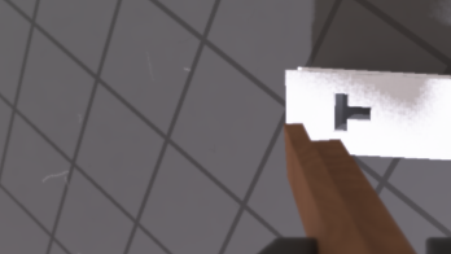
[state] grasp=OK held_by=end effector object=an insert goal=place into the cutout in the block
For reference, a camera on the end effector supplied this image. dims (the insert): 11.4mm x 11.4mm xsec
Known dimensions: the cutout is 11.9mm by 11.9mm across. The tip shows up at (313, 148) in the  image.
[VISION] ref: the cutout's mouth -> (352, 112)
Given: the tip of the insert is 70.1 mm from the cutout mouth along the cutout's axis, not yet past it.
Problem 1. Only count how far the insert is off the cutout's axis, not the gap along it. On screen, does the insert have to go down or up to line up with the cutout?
Up
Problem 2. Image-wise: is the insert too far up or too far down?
Too far down
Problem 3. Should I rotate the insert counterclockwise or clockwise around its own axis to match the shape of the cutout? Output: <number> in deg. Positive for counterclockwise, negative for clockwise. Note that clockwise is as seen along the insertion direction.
-3
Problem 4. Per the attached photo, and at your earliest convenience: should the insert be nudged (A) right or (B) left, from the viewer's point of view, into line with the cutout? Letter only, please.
A
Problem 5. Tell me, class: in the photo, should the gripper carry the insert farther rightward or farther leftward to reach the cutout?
It should carry it farther rightward.
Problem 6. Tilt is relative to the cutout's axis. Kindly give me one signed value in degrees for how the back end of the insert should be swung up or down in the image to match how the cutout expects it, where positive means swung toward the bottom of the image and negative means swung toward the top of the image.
-11°
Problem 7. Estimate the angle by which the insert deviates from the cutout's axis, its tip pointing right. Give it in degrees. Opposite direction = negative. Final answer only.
-17
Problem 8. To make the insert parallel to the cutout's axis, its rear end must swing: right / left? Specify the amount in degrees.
17° left
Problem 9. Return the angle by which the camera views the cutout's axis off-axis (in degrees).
7
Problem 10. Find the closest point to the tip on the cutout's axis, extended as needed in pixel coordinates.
(320, 135)
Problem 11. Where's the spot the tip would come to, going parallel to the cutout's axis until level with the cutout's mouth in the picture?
(347, 121)
